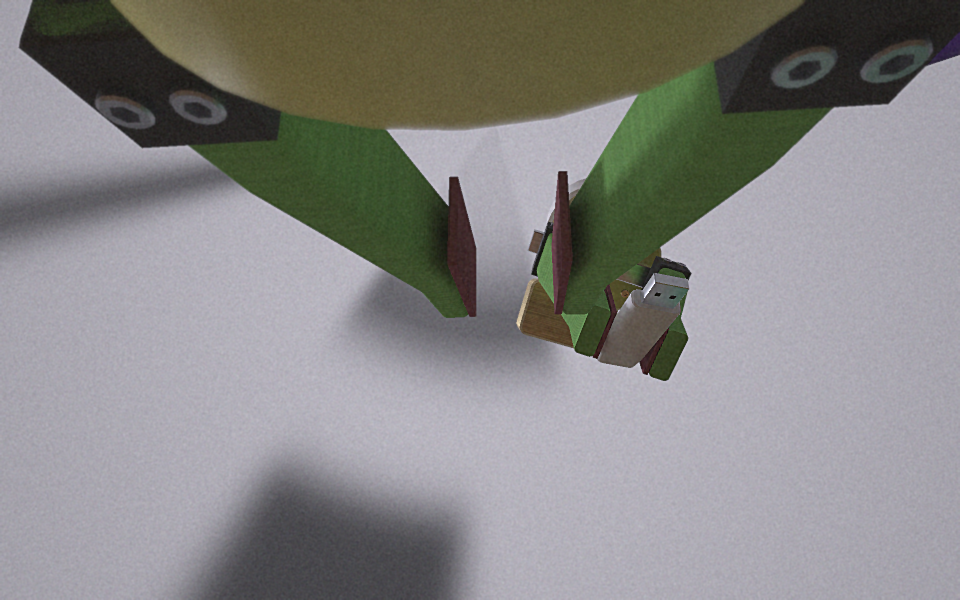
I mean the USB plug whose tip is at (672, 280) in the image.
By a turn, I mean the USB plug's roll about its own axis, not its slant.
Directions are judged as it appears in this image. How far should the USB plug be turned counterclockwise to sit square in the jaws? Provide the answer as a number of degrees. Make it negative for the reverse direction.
-9

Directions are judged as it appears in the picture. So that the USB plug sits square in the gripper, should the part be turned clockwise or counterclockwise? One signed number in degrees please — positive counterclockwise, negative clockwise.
-9

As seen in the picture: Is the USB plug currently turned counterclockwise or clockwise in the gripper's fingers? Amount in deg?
9 degrees counterclockwise

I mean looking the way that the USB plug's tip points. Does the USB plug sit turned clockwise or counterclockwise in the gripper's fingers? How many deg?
9 degrees clockwise
